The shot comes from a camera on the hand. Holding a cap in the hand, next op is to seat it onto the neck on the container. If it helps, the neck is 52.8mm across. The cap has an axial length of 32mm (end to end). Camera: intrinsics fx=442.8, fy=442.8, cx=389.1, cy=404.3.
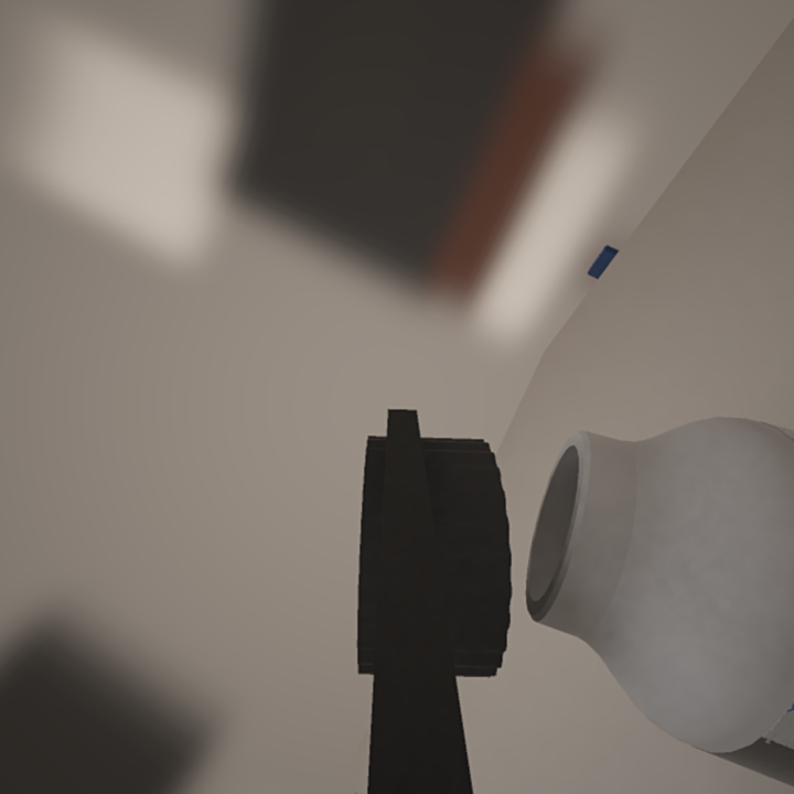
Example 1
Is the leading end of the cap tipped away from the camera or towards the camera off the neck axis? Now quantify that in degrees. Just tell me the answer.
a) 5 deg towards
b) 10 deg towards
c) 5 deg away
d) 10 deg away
d
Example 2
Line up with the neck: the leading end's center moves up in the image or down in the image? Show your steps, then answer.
Leading end at (480, 548), neck at (552, 520)
Gap along the axis ≈ 16.6 mm
Pushed straight on, it lands at (542, 569)
Its miss has a component of 50.2 px down in the image
Scale that way ≈ 3.77 px/mm
Offset = 50.2 / 3.77 = 13.3 mm
=> up
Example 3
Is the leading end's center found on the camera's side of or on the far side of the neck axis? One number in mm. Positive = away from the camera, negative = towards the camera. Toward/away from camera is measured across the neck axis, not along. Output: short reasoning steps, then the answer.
Leading end at (480, 548), neck at (552, 520)
Gap along the axis ≈ 16.6 mm
Pushed straight on, it lands at (542, 569)
Its miss has a component of 2.0 px towards the camera
Scale that way ≈ 0.74 px/mm
Offset = 2.0 / 0.74 = 2.7 mm
=> -2.7
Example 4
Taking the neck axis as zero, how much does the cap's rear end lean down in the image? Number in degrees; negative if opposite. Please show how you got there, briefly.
Leading end at (480, 548)
30 mm back along its center line: (370, 545)
If it were straight, that would be at (377, 513)
The difference has a component of 31.1 px down in the image
At about 3.69 px/mm, that's 31.1 / 3.69 = 8.4 mm
Its rear end leans asin(8.4 / 30) = 16° that way, so its leading end points up in the image
=> +16
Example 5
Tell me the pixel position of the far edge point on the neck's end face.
(536, 519)
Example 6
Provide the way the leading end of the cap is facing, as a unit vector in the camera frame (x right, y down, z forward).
[1.00, 0.03, 0.01]
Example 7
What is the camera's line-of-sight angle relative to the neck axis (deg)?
80 deg
